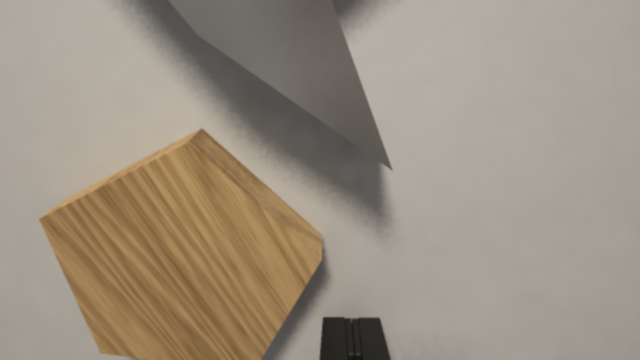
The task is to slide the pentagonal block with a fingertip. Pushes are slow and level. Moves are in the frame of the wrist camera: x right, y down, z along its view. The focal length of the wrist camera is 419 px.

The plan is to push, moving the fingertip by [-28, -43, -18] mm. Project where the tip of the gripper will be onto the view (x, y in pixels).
[251, 194]

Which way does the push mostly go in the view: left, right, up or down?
up

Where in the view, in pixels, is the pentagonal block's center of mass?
[188, 263]

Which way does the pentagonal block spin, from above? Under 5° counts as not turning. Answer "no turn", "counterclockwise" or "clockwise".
counterclockwise
